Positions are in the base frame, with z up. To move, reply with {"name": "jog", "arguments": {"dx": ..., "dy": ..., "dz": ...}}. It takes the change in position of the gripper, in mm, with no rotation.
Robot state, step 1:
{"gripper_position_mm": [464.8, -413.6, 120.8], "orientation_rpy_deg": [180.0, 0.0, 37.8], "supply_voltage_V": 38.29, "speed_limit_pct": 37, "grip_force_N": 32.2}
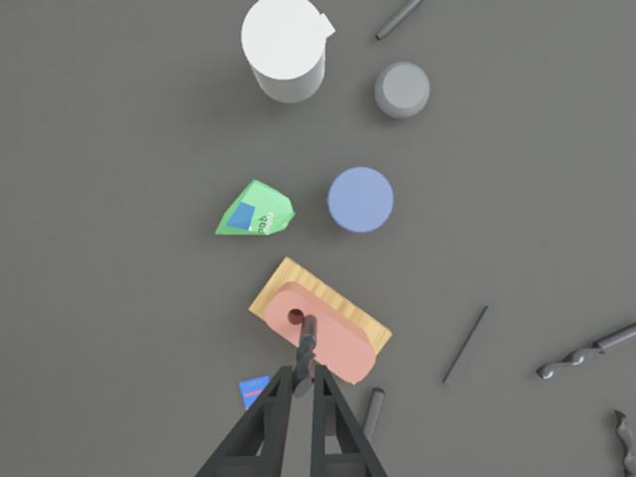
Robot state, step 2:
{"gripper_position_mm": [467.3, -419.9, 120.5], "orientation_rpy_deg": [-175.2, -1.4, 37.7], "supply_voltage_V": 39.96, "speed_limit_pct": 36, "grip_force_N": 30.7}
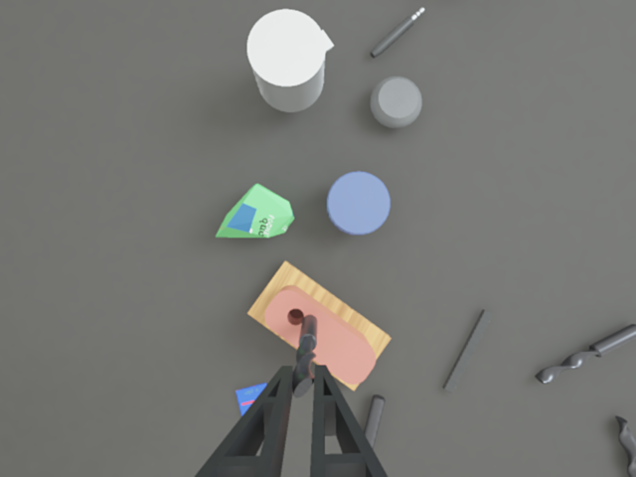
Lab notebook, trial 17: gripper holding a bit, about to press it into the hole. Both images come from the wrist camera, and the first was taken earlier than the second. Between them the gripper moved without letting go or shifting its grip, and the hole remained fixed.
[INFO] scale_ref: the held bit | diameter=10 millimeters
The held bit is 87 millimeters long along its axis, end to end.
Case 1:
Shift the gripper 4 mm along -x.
{"name": "jog", "arguments": {"dx": -4.0, "dy": 0.0, "dz": 0.0}}
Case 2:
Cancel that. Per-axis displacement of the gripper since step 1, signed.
[2.5, -6.3, -0.3]
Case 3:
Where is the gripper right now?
[467.3, -419.9, 120.5]
